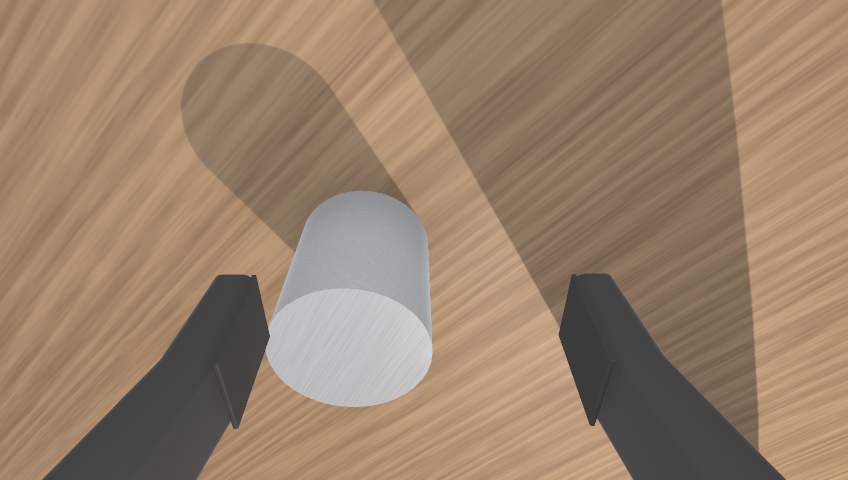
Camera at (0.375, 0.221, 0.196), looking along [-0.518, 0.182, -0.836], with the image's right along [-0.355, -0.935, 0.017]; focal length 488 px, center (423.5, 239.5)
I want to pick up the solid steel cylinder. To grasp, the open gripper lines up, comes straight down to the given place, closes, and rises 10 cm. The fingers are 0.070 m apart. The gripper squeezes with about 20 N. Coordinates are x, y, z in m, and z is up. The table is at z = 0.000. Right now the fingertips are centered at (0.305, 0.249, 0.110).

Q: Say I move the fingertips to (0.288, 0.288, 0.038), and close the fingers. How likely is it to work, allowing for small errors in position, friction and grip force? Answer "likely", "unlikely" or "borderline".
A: unlikely

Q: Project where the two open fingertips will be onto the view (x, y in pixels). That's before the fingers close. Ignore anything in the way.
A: (245, 242) and (427, 241)

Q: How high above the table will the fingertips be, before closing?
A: 0.038 m
